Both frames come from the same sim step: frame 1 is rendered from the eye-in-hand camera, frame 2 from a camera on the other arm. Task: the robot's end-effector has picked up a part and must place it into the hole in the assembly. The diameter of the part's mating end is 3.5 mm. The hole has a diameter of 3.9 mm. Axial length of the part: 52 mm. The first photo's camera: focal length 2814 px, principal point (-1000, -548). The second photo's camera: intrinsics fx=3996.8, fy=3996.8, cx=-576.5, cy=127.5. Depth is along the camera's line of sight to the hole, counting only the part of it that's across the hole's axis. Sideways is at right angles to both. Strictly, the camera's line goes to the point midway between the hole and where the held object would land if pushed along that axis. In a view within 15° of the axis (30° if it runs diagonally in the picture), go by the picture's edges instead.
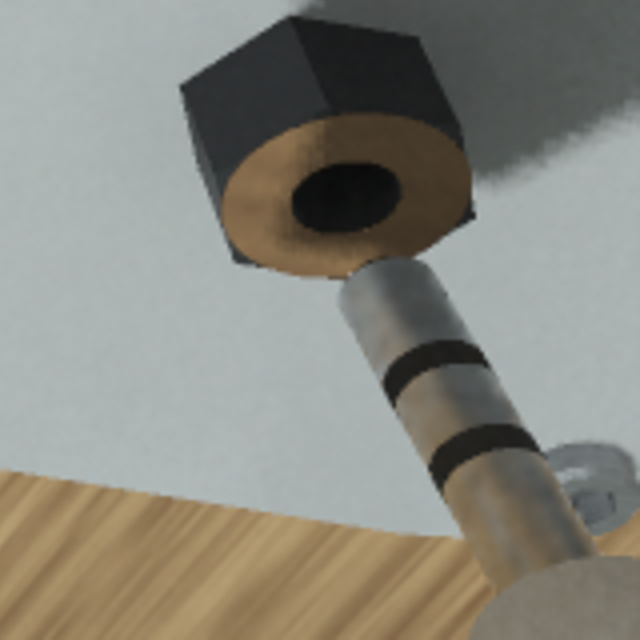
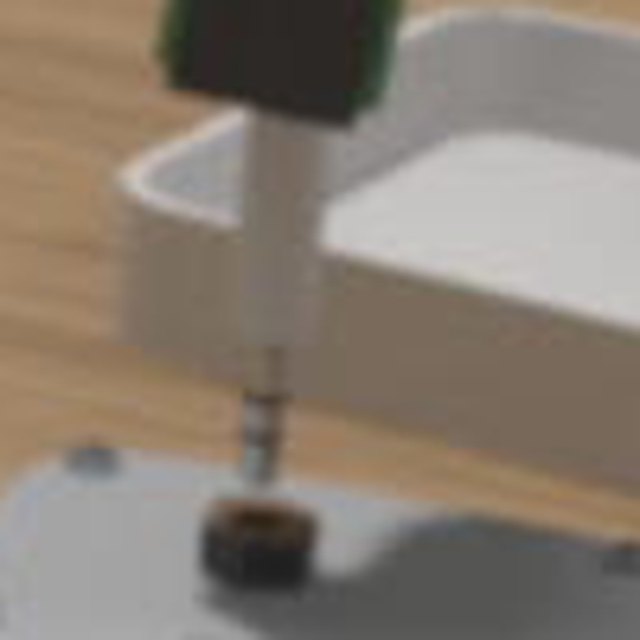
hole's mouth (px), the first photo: (345, 197)
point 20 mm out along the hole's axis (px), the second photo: (279, 287)
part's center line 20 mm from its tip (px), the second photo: (277, 259)
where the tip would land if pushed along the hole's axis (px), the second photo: (253, 518)

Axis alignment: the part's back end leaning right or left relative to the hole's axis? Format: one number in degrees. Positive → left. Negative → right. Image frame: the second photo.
-1
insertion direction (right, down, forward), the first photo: [0.07, -0.55, 0.83]
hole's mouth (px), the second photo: (260, 518)

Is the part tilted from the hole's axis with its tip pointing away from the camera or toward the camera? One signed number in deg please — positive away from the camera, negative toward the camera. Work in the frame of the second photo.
6

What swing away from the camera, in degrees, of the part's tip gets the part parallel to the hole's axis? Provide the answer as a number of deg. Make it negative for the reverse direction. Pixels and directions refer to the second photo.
-6
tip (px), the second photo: (256, 481)
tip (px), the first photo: (380, 280)
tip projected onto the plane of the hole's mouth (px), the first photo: (350, 208)

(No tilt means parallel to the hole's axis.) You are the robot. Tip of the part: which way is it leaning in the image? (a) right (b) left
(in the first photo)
b

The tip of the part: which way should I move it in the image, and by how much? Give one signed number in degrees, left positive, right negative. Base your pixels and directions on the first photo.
-6°
